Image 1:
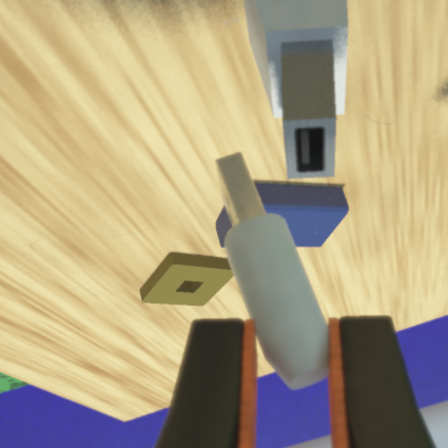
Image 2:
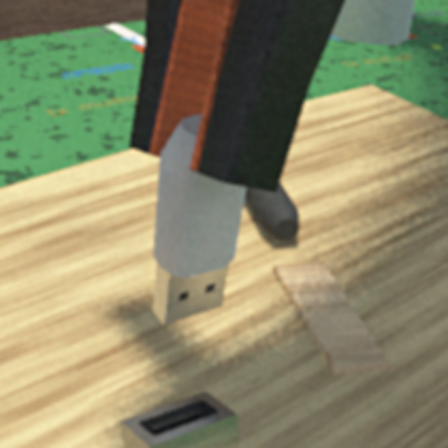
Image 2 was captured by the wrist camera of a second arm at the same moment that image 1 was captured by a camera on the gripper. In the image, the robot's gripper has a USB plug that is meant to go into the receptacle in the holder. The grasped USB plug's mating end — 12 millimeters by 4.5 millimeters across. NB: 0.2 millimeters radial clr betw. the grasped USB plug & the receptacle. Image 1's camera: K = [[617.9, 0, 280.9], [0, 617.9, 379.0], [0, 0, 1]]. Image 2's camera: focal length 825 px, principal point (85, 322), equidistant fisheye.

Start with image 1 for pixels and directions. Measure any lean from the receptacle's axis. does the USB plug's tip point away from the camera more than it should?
no

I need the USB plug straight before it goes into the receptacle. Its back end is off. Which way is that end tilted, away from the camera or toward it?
Away from the camera.

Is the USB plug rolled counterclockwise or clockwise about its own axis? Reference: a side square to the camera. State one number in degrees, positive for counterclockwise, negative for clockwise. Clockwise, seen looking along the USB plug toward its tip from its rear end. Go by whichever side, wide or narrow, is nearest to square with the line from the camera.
-6.8

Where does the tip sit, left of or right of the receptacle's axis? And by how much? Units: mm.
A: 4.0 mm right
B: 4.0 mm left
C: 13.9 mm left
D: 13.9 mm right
C

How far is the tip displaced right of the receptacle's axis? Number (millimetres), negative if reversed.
-13.9

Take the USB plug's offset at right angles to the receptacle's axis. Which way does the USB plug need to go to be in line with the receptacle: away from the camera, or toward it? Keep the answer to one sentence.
It needs to go away from the camera.

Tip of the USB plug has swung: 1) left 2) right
1

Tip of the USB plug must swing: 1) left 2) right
2
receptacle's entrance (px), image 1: (310, 150)
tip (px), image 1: (231, 176)
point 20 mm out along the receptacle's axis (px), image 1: (312, 246)
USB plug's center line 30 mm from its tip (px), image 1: (293, 337)
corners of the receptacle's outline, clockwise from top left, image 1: (295, 129), (323, 127), (323, 170), (298, 171)
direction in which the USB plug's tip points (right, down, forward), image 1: [-0.34, -0.91, 0.24]
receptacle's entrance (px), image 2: (179, 417)
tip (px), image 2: (187, 308)
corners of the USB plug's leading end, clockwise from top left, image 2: (151, 310), (209, 292), (222, 307), (163, 326)
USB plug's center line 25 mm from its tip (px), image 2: (201, 191)
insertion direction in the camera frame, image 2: [0.09, 0.91, 0.41]
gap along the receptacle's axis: 12.1 mm
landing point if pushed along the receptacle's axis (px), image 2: (190, 369)
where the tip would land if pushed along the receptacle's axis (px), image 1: (231, 115)

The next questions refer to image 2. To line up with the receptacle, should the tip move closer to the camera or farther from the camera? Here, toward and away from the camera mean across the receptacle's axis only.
closer

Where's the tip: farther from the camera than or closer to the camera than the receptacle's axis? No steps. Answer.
farther
